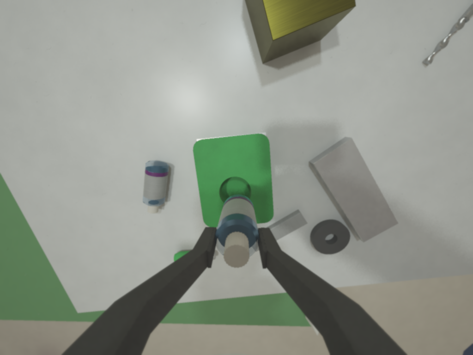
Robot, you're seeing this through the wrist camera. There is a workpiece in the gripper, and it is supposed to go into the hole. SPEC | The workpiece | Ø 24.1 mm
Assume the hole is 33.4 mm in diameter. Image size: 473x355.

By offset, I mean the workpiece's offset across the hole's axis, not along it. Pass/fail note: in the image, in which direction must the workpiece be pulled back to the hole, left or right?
Left

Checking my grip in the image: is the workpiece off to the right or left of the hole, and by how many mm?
Right, 3 mm

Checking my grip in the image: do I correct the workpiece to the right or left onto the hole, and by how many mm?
Left, 3 mm
